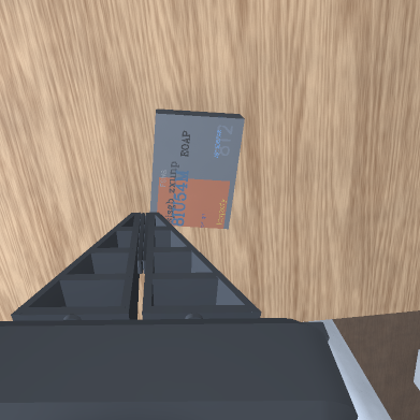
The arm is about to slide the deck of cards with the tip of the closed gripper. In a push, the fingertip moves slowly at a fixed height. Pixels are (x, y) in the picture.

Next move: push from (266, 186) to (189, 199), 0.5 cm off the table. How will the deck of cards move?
It slides, and turns clockwise by about 40° (seen from above).
